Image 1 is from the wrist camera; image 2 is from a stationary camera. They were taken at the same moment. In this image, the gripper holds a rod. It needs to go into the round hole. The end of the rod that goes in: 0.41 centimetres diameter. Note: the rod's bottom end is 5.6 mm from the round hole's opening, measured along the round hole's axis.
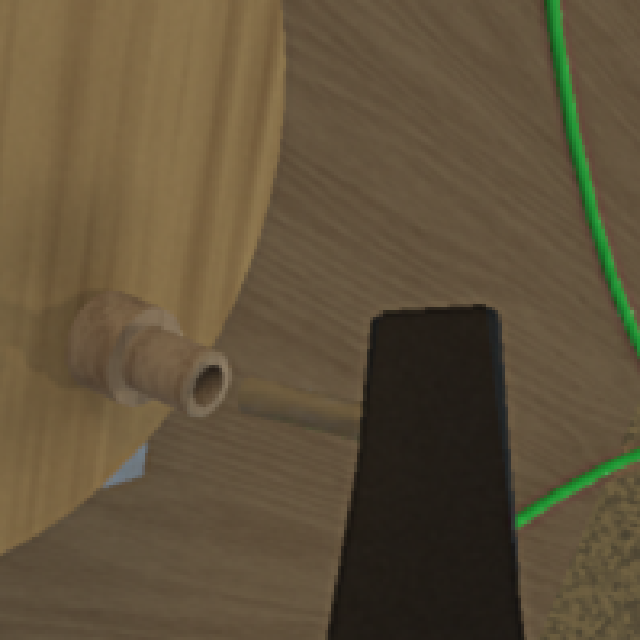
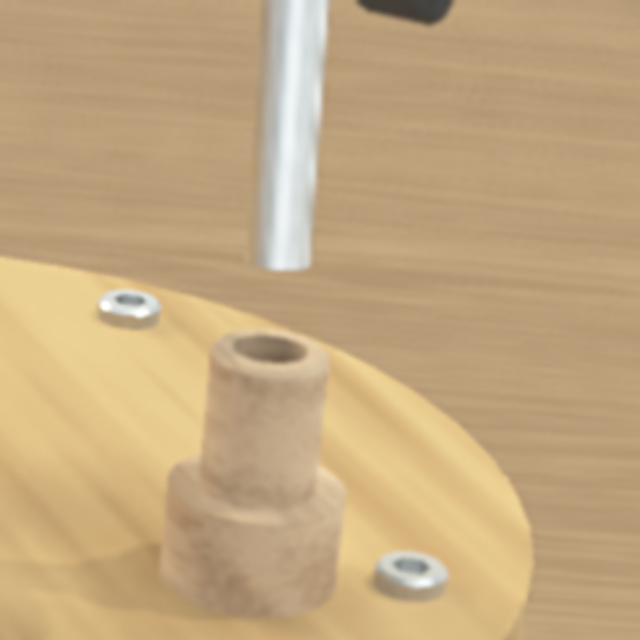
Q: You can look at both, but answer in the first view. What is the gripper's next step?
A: Swing the rod's back end 8 deg down in the image, pivoting on its tip. Shift the rod 0.8 mm down in the image. Then slide it straight in.
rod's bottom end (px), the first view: [249, 395]
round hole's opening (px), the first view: [208, 385]
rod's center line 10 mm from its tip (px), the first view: [323, 413]
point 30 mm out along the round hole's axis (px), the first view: [426, 481]
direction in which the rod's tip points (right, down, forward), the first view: [-0.85, -0.18, 0.49]
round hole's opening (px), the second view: [270, 349]
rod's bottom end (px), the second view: [278, 262]
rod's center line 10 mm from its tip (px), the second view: [288, 104]
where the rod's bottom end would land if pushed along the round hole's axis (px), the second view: [270, 344]
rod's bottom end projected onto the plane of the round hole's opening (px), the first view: [211, 379]
